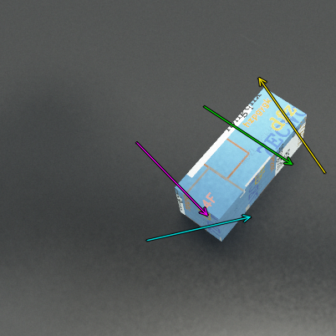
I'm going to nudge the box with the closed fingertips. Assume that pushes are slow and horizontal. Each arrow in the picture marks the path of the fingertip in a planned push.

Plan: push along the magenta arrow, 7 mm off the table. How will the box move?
It slides, and turns counterclockwise by about 45° (seen from above).
